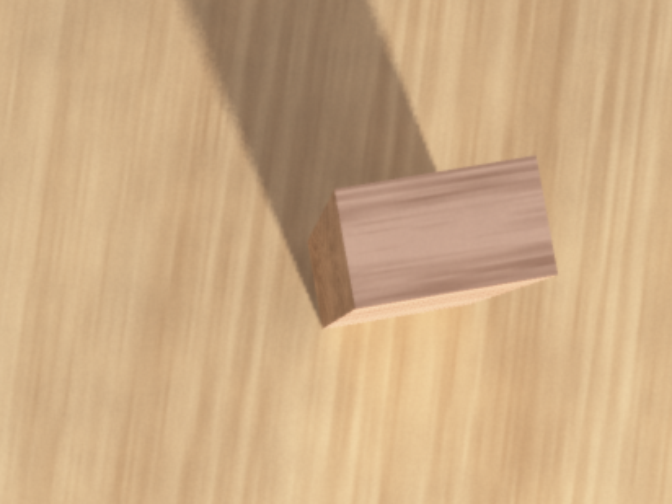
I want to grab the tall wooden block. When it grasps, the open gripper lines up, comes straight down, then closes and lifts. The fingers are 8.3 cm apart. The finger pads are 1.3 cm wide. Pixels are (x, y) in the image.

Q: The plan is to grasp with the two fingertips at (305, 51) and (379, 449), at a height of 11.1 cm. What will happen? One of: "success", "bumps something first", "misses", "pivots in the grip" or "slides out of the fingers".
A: misses
